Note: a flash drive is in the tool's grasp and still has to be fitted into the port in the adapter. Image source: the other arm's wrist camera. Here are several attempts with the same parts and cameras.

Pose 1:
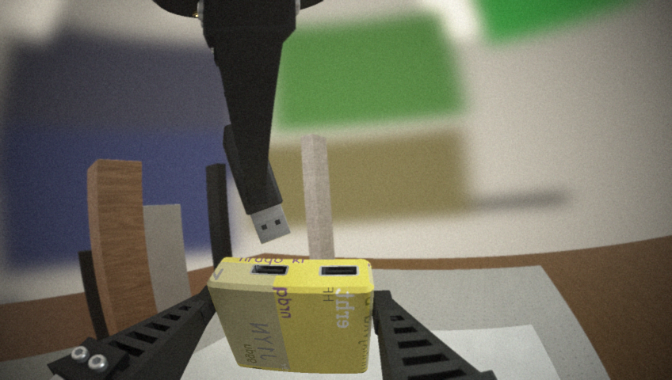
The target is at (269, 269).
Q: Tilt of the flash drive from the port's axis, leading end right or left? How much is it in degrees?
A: 13° right
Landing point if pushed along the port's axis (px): (278, 255)
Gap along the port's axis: 7.9 mm

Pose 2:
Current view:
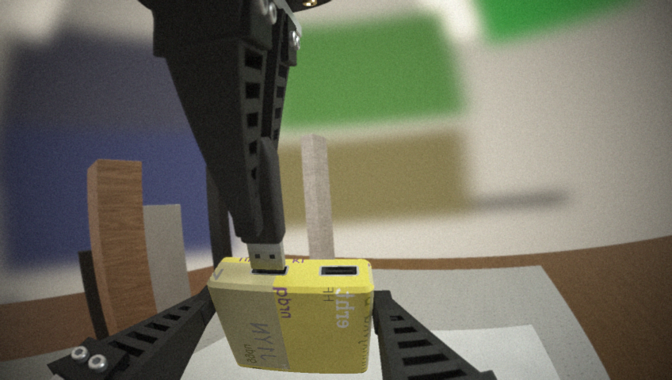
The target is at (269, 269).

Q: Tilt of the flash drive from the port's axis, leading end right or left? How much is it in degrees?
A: 0°
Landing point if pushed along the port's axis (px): (269, 269)
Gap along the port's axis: 1.5 mm

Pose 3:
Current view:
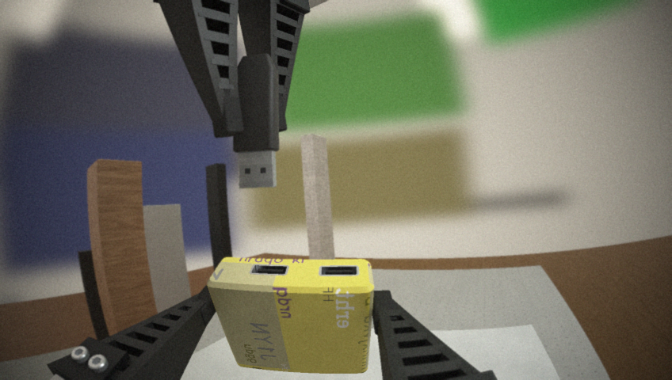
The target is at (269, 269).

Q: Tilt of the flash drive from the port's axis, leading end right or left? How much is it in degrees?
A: 4° left
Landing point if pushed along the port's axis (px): (268, 263)
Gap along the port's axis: 29.7 mm

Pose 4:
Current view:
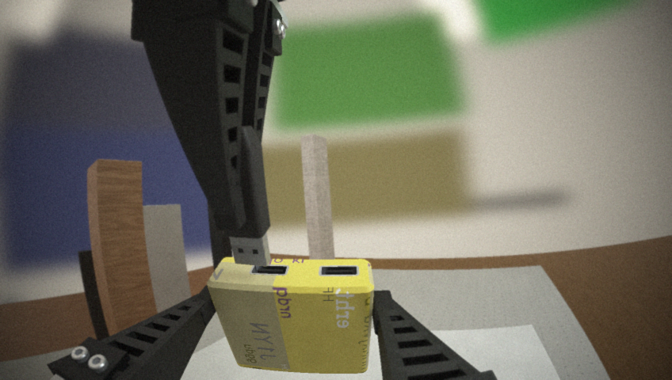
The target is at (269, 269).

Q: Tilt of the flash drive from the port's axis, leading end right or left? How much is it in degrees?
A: 0°
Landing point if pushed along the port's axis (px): (255, 275)
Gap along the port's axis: 5.7 mm

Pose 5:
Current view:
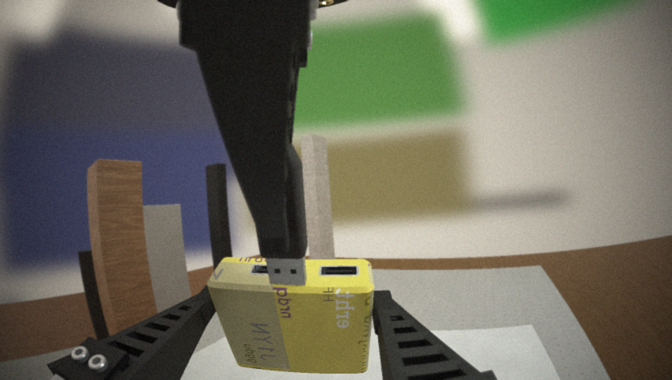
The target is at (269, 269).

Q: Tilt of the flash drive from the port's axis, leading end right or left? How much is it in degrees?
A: 0°
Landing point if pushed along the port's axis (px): (288, 281)
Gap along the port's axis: 0.2 mm
